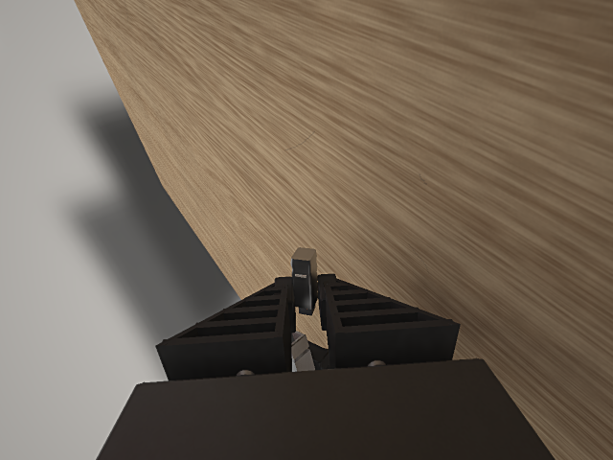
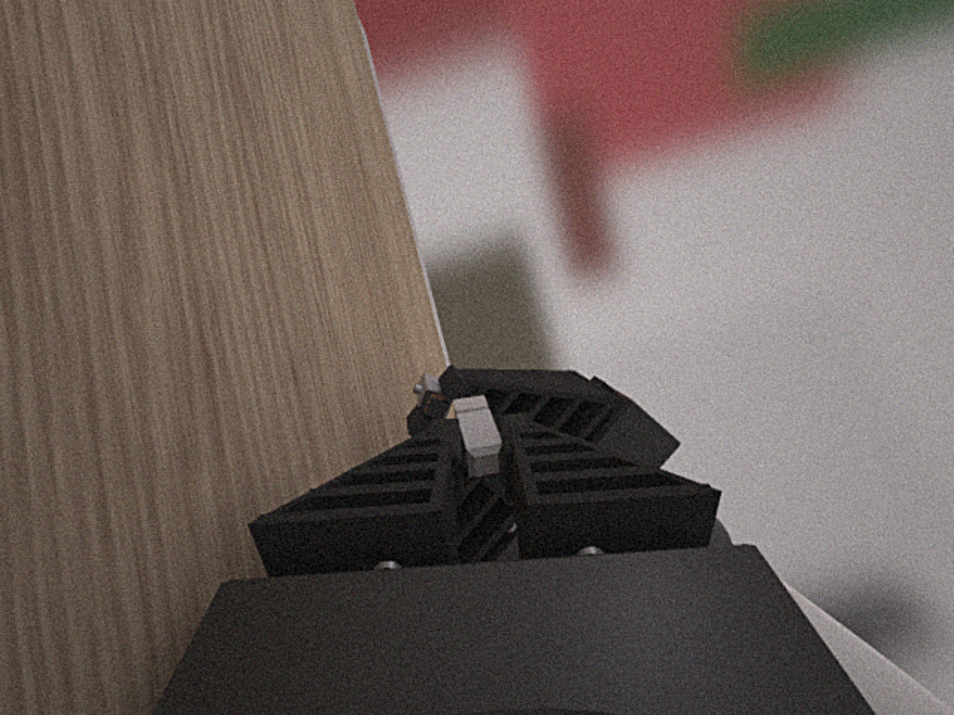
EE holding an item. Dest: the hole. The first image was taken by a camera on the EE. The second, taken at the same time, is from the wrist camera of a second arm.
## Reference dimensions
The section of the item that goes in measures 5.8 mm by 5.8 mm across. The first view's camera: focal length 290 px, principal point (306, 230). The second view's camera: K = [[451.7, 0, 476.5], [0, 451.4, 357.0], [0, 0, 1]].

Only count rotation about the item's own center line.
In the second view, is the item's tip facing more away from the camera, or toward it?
toward
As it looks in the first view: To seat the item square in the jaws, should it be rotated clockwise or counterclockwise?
counterclockwise
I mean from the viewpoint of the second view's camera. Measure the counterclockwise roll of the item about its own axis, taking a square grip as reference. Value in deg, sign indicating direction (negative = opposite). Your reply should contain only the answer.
19
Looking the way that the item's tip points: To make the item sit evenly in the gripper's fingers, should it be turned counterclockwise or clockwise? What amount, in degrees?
19° counterclockwise
